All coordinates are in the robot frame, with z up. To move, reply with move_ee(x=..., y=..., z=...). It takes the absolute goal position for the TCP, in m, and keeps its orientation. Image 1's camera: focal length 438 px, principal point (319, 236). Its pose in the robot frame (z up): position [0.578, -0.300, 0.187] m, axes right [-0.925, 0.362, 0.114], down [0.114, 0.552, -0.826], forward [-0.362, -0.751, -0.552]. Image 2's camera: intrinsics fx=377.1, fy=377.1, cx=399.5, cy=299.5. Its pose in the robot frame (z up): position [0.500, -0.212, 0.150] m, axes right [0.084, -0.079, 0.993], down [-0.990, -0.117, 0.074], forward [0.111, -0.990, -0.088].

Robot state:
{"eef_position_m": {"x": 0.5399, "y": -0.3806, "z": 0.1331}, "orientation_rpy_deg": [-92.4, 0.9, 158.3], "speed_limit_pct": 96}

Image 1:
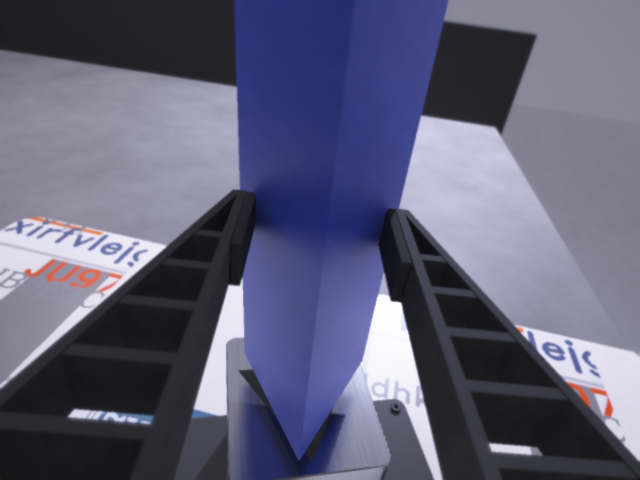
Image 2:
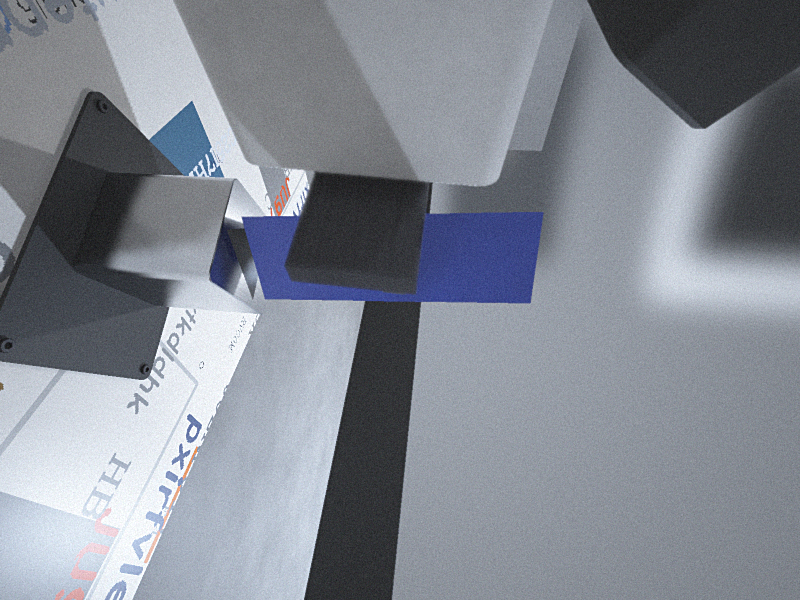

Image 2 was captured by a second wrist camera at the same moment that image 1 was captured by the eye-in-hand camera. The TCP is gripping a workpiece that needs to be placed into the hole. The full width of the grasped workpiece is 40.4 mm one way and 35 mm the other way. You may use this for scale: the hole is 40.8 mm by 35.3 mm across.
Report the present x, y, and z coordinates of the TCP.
{"x": 0.5399, "y": -0.3806, "z": 0.1331}
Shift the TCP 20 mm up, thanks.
move_ee(x=0.5399, y=-0.3806, z=0.1531)
